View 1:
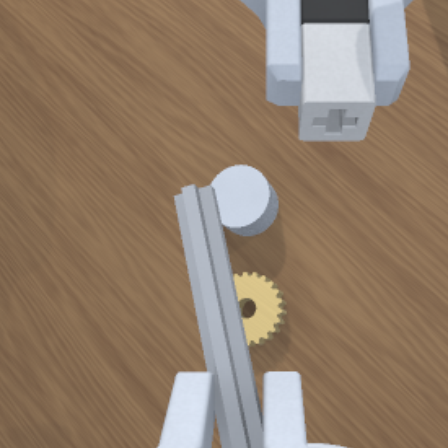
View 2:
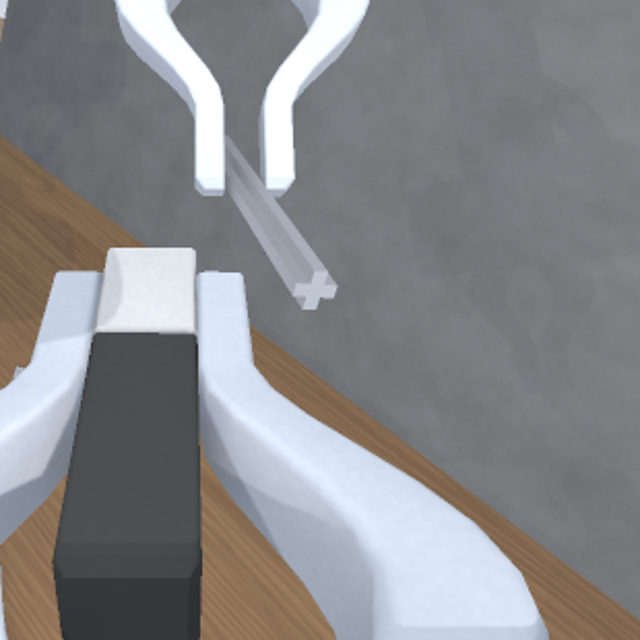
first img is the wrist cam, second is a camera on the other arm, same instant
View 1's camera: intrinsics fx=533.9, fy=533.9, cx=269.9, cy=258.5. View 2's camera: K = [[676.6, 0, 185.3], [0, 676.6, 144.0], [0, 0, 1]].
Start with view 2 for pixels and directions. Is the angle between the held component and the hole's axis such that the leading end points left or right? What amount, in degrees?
13° right

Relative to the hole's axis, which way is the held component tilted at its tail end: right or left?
left

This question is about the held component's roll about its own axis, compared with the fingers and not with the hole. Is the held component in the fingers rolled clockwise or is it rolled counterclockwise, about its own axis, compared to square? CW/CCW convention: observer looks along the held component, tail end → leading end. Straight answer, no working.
counterclockwise

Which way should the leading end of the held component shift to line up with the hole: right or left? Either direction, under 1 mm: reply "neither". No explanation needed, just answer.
left

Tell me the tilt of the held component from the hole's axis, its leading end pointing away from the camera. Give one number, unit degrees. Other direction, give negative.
-2

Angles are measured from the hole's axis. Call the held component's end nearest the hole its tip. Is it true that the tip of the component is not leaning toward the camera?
No

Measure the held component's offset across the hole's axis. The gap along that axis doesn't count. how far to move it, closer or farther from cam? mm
closer, 12.0 mm

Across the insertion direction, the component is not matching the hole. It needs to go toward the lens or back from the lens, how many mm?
Toward the lens, 12.0 mm.

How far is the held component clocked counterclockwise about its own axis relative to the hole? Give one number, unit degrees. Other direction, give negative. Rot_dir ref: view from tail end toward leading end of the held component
12
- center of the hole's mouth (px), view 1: (335,122)
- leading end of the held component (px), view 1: (194,192)
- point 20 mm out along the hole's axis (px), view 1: (340,226)
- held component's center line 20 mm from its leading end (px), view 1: (214,293)
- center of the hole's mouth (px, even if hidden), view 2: (152,283)
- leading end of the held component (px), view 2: (315,290)
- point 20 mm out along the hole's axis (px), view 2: (157,210)
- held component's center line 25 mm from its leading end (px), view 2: (266,217)
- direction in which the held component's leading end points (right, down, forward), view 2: [0.21, 0.38, -0.90]
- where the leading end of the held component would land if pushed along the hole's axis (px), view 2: (326,331)
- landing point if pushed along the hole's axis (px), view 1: (196,147)
